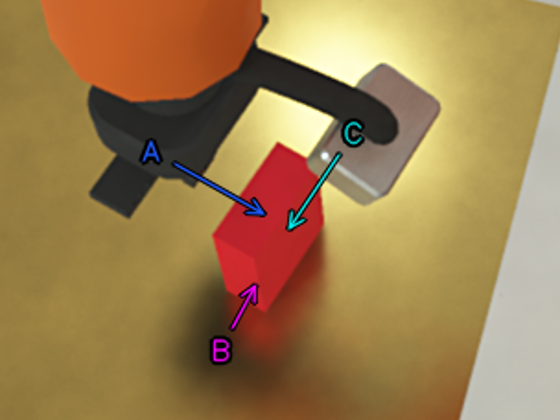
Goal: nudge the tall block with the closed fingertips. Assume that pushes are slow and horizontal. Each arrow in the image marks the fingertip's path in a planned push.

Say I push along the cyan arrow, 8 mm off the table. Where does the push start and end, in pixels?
From (339, 154) to (289, 227)

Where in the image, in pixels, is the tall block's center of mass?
(271, 229)

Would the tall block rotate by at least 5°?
No
